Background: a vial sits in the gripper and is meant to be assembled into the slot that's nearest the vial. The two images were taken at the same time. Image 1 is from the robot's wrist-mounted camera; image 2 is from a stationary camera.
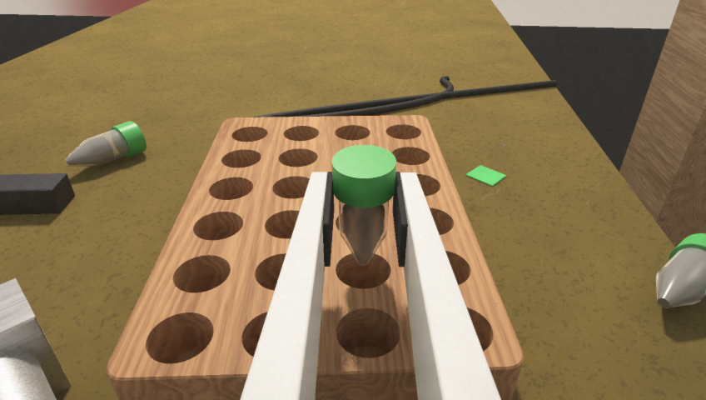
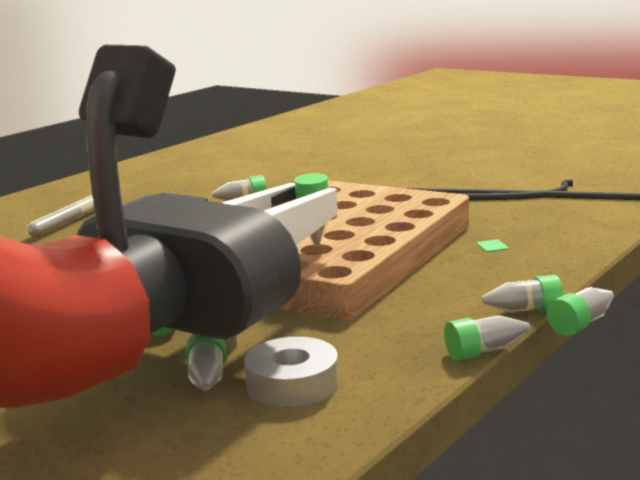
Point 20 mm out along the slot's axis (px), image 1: [363, 229]
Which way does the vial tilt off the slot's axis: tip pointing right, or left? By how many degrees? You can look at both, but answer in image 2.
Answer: 2° right
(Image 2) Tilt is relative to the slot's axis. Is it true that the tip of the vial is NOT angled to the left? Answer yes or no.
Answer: yes
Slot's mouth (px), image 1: [363, 269]
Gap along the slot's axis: 3.0 mm
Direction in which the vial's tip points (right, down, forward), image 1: [0.01, 0.81, 0.59]
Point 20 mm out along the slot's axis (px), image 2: [314, 221]
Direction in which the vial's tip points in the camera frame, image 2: [0.08, 0.93, 0.35]
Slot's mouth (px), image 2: [316, 249]
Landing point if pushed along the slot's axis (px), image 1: [363, 267]
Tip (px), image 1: [363, 261]
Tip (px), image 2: [317, 244]
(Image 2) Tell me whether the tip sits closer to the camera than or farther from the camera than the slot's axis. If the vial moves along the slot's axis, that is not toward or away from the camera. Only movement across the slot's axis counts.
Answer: Farther
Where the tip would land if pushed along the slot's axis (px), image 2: [317, 249]
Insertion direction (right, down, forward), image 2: [0.05, 0.95, 0.32]
